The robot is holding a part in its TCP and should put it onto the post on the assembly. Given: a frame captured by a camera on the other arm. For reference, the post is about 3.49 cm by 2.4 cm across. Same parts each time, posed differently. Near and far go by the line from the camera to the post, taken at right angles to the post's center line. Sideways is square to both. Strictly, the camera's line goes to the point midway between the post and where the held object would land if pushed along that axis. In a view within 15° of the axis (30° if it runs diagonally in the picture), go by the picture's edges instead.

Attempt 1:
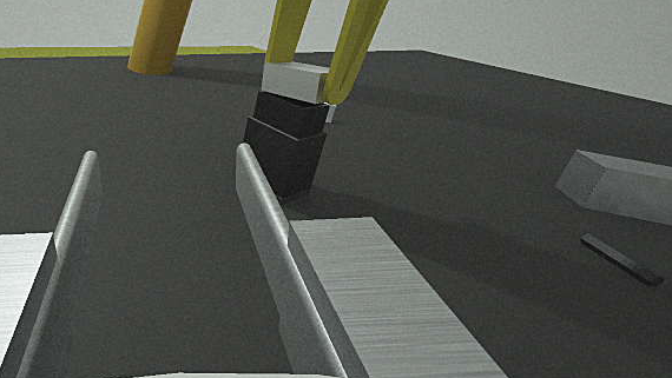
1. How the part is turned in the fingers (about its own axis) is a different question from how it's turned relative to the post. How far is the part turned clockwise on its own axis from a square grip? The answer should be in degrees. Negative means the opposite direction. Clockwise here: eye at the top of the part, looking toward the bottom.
0
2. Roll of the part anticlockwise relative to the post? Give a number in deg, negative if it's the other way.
0

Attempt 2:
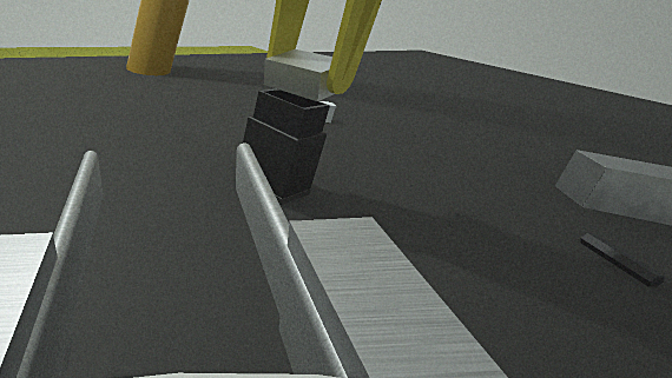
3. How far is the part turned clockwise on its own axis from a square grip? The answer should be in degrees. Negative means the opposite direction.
0
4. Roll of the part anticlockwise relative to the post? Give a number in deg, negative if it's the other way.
1

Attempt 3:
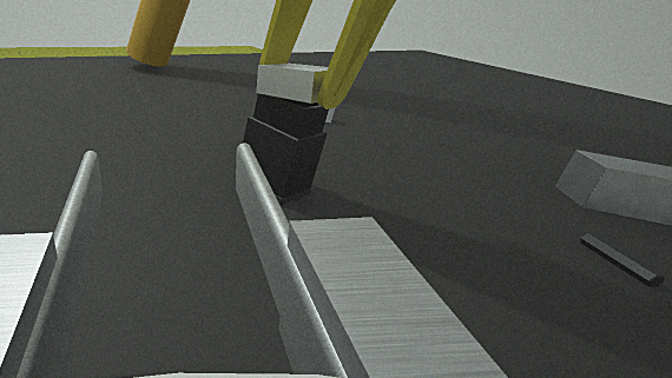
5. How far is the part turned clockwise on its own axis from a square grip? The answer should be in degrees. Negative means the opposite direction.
0
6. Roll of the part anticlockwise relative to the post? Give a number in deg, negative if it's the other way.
-1

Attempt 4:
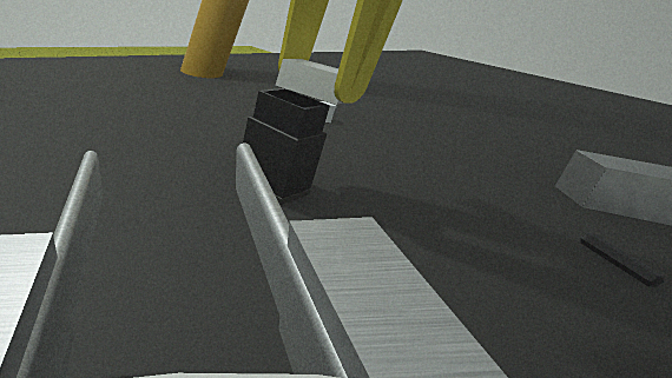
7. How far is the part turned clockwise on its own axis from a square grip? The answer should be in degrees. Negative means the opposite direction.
-25
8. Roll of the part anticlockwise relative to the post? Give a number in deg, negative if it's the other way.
14

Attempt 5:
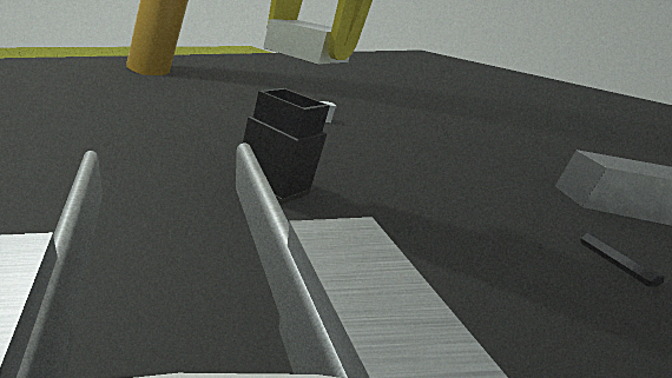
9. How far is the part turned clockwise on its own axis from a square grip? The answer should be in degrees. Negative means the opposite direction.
0
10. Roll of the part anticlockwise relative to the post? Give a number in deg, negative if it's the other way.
0

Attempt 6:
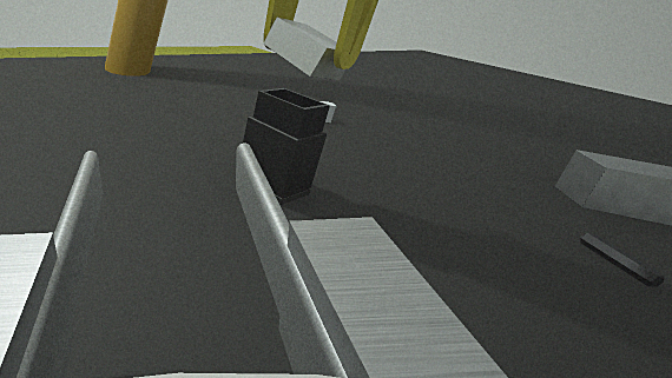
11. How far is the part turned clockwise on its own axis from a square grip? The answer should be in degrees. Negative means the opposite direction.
7
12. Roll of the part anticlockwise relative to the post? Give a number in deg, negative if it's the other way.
-3

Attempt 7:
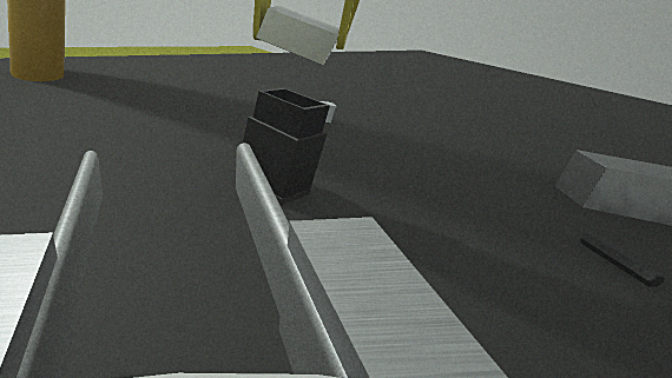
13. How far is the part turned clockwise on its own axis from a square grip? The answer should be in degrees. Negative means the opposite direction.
0
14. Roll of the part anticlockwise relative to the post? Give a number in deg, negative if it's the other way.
29

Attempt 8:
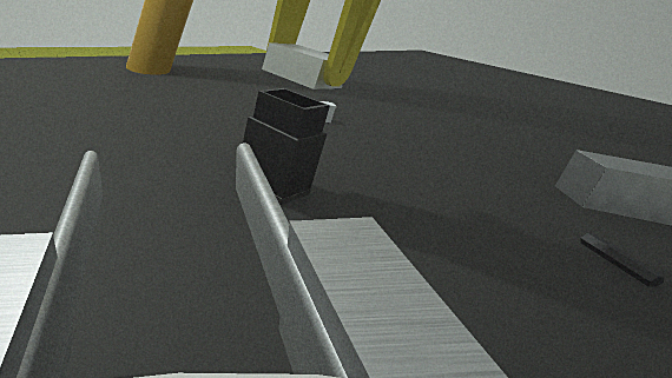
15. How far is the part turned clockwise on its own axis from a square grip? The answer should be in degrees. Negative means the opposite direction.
0
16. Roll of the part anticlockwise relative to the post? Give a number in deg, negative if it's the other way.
0
